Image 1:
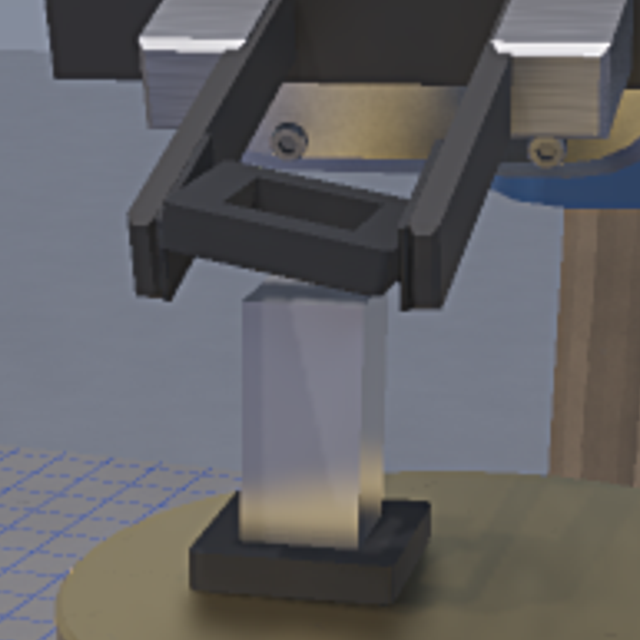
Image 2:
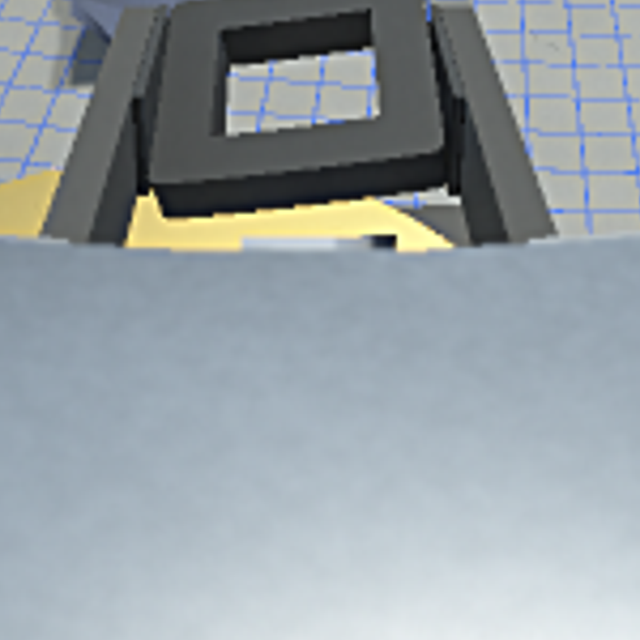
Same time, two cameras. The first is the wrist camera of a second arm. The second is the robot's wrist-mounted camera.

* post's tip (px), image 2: (320, 296)
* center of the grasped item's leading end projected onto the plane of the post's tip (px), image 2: (303, 169)

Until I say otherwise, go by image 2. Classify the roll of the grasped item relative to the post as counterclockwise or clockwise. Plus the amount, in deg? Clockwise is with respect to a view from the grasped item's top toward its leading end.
clockwise, 0.9°

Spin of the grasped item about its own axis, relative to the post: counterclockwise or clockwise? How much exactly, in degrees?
clockwise, 0.9°
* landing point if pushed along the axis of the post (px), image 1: (295, 323)
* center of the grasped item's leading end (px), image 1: (295, 249)
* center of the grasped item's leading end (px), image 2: (303, 109)
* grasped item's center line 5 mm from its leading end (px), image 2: (294, 70)

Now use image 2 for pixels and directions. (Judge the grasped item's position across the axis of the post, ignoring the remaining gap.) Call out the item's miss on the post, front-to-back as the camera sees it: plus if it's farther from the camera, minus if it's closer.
+15.9 mm

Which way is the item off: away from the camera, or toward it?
away

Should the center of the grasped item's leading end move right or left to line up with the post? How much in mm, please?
right, 1.8 mm
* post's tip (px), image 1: (316, 289)
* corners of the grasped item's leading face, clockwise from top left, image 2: (182, 39), (425, 7), (451, 189), (160, 223)
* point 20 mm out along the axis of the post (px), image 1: (319, 111)
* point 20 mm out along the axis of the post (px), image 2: (324, 138)
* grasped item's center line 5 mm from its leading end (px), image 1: (304, 203)

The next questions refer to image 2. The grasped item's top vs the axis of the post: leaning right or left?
left

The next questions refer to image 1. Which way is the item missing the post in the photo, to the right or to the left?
It's missing it to the left.
